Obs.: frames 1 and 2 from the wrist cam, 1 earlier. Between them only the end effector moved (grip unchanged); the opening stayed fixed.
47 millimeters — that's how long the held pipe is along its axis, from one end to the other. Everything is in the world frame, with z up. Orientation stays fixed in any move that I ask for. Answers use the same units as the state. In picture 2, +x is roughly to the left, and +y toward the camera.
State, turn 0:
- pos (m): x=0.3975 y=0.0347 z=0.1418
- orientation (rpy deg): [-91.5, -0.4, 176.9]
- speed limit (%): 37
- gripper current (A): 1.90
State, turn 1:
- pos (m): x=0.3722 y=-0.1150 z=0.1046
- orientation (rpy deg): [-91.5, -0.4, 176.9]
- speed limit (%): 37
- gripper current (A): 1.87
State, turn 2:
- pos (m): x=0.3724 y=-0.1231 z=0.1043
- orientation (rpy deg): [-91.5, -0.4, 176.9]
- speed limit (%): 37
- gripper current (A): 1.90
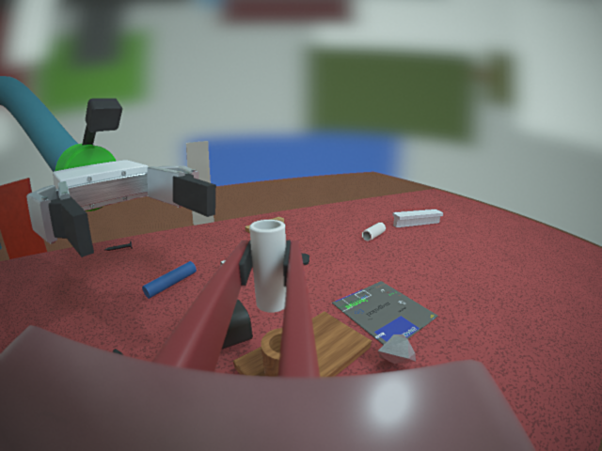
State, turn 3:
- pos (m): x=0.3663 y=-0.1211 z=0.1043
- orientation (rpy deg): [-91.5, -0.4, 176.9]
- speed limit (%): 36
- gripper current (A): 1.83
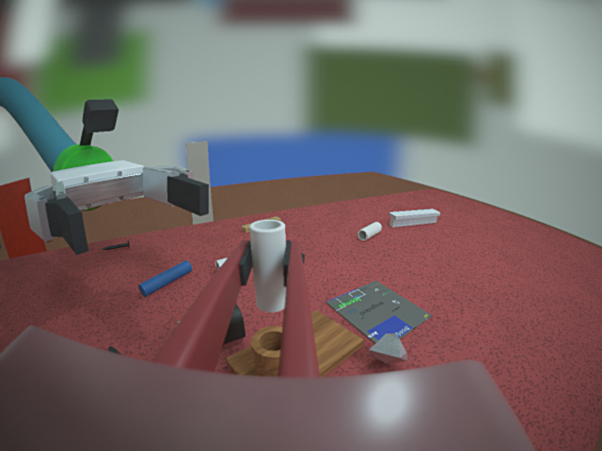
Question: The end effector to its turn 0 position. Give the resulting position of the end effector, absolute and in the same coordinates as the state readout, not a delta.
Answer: x=0.3975 y=0.0347 z=0.1418

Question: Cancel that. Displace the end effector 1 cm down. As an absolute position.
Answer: x=0.3663 y=-0.1211 z=0.0943

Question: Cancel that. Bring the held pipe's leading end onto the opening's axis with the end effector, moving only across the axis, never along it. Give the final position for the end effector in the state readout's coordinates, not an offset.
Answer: x=0.3664 y=-0.1168 z=0.1043
